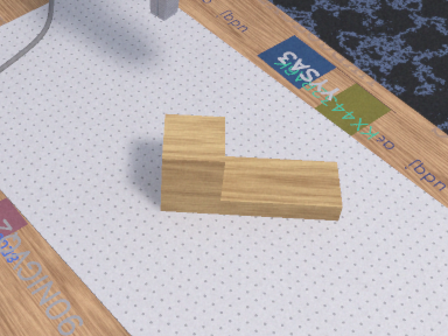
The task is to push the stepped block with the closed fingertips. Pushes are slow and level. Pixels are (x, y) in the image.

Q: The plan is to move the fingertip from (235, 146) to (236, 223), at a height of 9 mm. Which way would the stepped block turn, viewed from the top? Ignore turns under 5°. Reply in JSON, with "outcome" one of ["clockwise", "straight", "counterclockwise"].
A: {"outcome": "clockwise"}
